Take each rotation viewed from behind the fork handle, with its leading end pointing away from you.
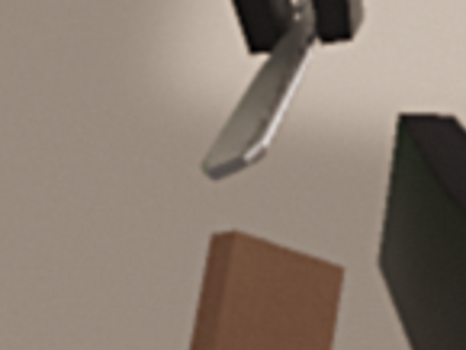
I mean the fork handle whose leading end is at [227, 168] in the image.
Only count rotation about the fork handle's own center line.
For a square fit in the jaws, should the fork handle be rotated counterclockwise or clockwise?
counterclockwise
